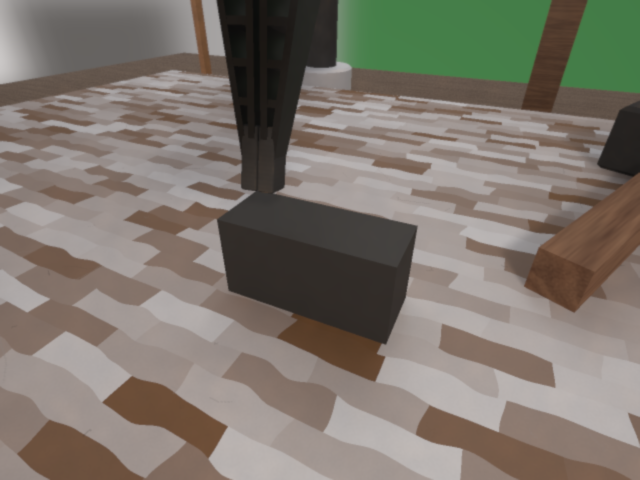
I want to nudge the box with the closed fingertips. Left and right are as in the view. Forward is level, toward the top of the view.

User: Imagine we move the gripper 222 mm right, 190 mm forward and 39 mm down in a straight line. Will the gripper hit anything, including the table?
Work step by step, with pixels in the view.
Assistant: Path of the gripper's tip: (263, 188) to (559, 132)
Height above the table: 53 mm to 14 mm
Nothing is in the way.
Answer: No.
